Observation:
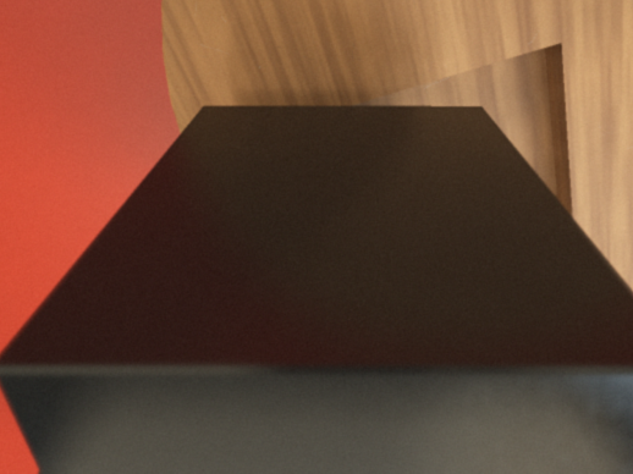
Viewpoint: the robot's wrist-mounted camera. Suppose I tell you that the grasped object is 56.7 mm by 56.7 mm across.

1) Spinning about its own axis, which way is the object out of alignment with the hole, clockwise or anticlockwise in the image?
It's out clockwise.
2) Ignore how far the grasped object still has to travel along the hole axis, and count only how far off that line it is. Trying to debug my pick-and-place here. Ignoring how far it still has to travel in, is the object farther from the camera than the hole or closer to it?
Closer
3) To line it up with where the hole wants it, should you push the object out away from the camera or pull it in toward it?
Push out
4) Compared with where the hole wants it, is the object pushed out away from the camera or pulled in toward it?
Pulled in
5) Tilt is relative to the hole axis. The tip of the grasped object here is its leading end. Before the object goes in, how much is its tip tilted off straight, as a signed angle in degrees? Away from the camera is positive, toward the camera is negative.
+4°
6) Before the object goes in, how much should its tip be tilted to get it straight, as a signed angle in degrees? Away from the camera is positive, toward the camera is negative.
-4°
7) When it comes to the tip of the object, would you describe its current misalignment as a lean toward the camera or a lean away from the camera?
Away
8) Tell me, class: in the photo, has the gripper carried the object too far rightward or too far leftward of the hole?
It has carried it too far leftward.
